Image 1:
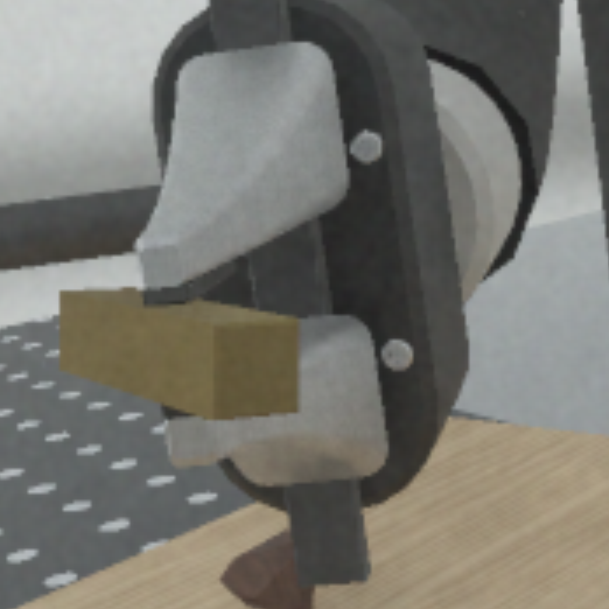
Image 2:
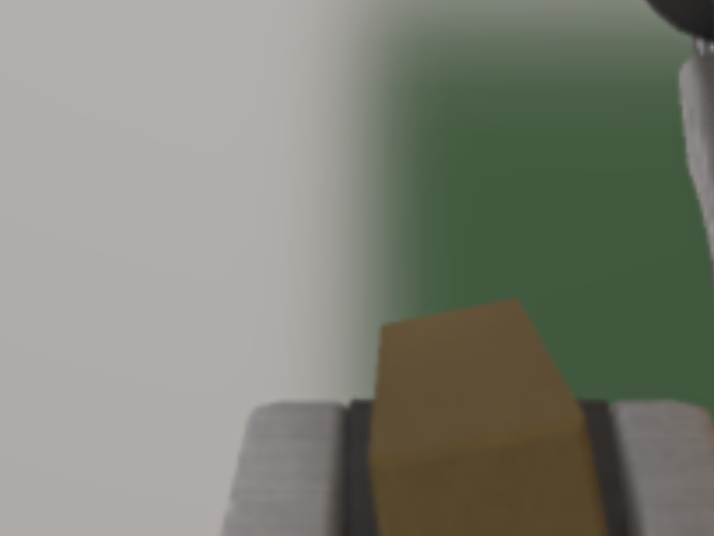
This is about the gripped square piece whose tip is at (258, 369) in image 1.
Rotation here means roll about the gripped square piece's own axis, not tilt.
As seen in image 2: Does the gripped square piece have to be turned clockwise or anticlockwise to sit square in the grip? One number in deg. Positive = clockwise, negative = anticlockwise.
10
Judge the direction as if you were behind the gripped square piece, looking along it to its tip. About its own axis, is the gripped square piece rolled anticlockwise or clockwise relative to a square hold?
Anticlockwise
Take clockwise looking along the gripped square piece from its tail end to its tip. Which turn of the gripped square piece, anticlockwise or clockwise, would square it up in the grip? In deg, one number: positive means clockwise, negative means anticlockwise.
10
